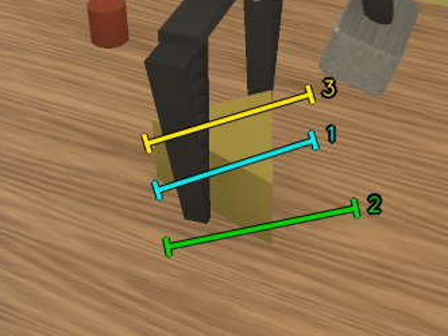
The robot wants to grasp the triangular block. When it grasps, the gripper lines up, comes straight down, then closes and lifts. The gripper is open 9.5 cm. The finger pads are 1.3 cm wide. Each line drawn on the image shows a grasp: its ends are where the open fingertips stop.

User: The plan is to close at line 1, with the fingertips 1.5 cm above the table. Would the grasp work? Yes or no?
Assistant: Yes
